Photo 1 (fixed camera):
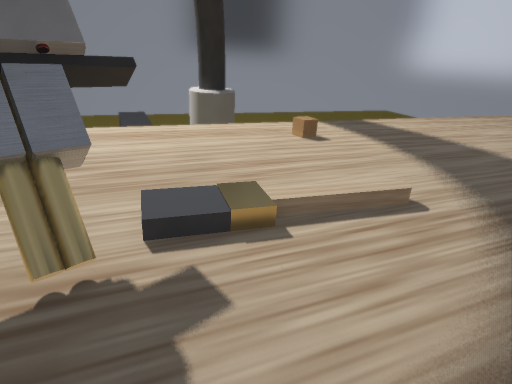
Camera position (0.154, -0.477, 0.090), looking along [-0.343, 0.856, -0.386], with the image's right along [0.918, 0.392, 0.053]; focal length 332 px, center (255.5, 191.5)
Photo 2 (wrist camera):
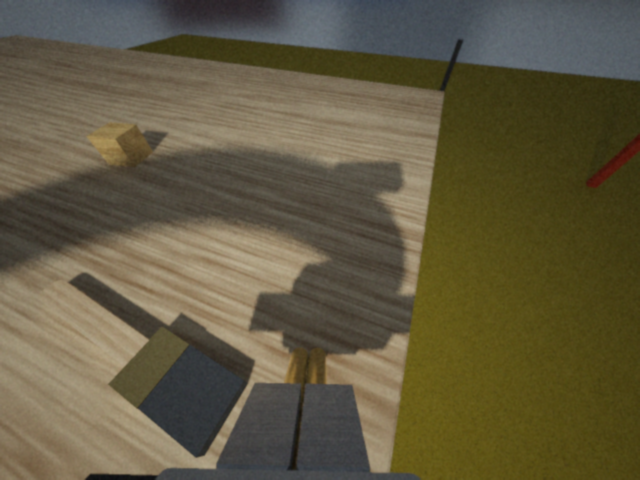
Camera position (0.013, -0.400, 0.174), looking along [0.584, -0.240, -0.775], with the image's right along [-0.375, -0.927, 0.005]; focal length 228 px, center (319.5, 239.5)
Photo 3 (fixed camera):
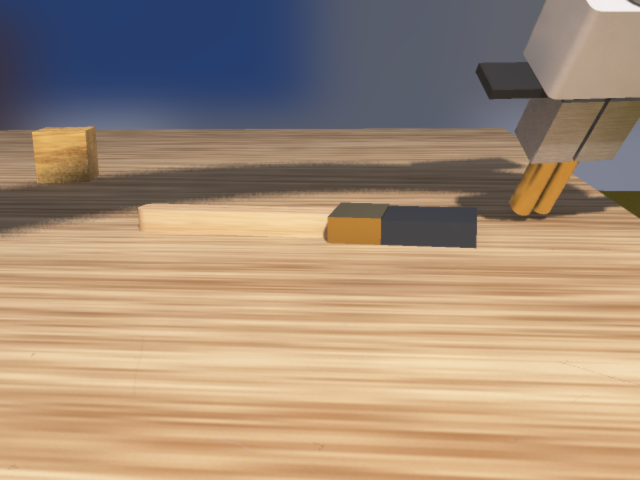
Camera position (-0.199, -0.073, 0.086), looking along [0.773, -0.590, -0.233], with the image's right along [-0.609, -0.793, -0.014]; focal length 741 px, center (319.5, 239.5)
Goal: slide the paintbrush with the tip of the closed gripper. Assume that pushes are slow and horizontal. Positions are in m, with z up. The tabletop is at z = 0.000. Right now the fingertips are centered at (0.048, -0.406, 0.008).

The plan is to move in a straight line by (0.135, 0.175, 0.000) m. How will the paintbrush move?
It slides along with almost no turn.
